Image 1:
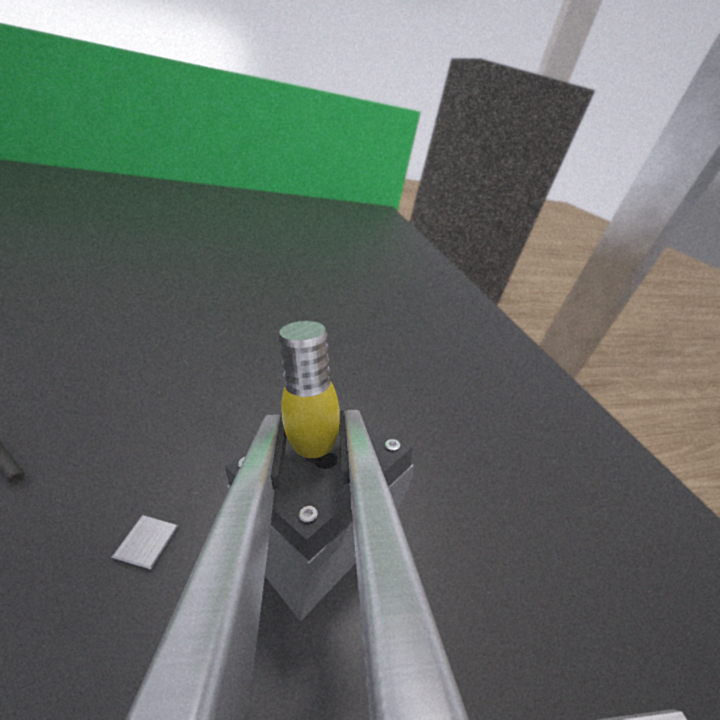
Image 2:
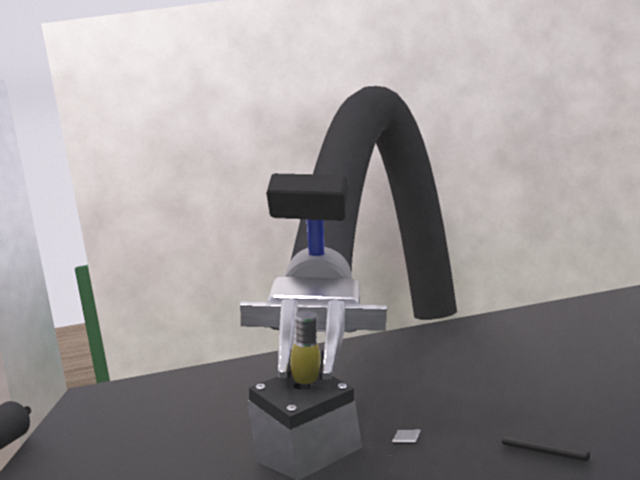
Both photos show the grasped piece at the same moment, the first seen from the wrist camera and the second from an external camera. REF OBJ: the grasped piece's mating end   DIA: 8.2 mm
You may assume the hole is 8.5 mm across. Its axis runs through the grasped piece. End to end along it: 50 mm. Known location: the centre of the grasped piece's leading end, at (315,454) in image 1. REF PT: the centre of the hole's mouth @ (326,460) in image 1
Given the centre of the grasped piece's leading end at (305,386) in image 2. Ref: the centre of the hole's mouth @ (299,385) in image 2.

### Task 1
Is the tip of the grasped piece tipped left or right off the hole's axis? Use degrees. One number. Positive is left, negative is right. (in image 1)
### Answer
-1

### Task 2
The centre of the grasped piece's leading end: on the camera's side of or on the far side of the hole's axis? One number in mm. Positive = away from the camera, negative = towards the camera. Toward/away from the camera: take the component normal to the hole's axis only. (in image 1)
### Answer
+2.4

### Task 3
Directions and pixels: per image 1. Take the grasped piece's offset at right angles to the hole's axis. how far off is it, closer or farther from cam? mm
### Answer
farther, 2.4 mm

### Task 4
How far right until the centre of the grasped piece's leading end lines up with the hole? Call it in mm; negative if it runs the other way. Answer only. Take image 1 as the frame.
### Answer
+3.8

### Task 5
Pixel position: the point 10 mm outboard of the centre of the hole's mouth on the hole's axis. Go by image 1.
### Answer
(324,438)

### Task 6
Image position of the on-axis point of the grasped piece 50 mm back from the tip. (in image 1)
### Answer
(302,331)

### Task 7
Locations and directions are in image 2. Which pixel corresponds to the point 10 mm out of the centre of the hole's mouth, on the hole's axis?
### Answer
(299,372)

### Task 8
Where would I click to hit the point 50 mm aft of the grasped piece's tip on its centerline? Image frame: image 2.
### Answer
(306,315)

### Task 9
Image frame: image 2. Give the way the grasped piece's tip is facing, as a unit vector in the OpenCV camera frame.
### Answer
[-0.02, 0.97, 0.26]

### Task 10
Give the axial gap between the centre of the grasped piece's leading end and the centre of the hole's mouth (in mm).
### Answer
0.9 mm

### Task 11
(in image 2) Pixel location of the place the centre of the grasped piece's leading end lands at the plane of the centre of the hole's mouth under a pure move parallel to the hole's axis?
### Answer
(305,387)

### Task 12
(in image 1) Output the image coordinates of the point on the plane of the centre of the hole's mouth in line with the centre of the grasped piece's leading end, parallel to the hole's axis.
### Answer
(315,456)

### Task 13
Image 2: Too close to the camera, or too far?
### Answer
Too close.

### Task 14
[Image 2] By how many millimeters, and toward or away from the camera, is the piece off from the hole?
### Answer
2.5 mm toward the camera.

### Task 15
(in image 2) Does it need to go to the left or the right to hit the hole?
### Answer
left

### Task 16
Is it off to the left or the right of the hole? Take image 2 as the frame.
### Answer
right
